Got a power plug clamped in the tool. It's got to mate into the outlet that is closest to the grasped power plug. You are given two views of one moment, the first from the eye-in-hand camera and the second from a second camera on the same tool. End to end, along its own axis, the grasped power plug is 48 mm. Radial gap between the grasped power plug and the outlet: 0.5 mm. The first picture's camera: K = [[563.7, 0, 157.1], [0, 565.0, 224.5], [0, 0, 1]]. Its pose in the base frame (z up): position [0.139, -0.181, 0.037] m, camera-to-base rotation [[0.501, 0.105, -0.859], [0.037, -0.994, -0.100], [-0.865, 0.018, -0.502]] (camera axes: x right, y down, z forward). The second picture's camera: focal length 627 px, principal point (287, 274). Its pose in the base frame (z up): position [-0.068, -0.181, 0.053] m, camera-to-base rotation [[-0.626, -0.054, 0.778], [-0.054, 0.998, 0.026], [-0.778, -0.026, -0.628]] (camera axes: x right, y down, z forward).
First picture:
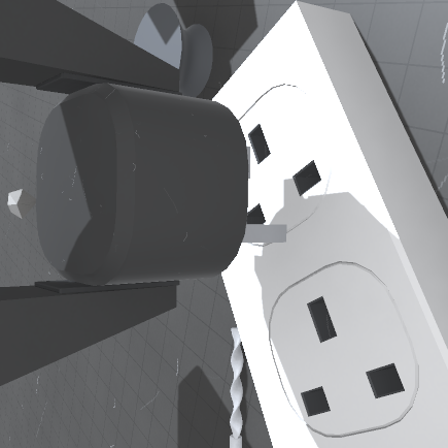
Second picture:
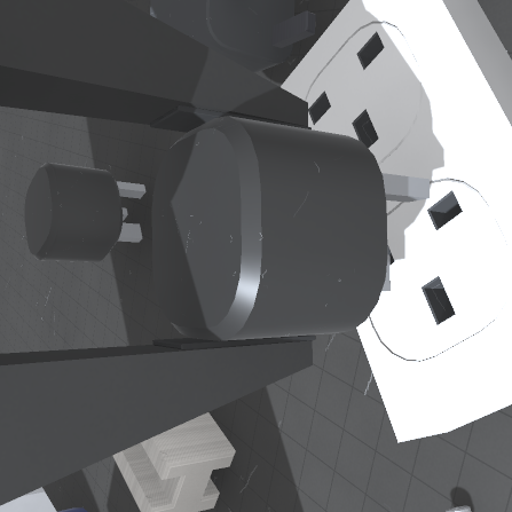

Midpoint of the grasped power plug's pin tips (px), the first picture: (245, 193)
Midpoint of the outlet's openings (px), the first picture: (267, 168)
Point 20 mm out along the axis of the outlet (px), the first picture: (205, 165)
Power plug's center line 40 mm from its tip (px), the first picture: (105, 187)
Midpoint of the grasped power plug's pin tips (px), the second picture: (384, 240)
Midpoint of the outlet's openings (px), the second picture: (425, 271)
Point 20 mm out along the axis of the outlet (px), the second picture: (364, 268)
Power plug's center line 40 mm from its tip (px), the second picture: (229, 233)
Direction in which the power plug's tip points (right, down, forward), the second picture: [0.82, 0.00, 0.57]
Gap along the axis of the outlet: 10 mm
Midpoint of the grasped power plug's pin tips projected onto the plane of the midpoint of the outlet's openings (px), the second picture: (413, 242)
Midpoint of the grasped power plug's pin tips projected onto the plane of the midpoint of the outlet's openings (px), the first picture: (276, 194)

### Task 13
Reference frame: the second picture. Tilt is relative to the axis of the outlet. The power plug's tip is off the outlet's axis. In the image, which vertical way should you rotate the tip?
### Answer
Down

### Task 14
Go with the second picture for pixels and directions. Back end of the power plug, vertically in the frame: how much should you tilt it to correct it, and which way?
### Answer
2°, up

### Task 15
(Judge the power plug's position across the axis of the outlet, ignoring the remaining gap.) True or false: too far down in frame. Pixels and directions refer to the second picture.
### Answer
False

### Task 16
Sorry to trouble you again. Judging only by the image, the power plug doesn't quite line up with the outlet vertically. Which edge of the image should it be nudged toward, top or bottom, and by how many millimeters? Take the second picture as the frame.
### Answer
Bottom, 7 mm

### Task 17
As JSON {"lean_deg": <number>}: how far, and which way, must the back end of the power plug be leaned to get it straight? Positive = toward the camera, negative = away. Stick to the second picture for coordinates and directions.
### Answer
{"lean_deg": 4}

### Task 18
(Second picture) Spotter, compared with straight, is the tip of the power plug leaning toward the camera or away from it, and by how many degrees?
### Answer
Toward the camera, 4°

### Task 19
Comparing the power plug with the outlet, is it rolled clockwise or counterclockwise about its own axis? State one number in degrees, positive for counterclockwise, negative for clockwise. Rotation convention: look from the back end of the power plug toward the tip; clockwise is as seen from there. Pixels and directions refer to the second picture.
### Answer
-27

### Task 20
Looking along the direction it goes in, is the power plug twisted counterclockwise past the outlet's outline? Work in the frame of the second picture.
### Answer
No.

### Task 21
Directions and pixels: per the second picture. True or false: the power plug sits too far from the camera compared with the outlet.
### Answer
True
